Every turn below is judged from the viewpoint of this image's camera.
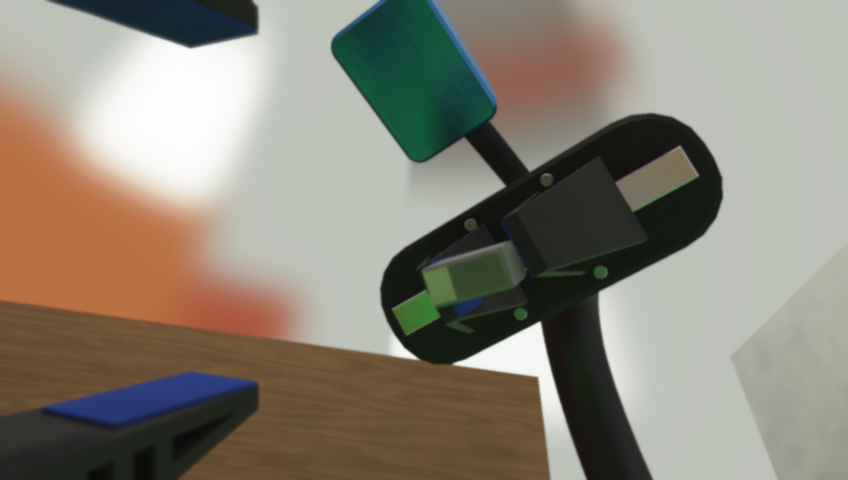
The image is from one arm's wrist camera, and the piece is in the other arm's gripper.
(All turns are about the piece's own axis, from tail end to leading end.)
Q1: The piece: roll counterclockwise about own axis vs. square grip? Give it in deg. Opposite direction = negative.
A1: -13
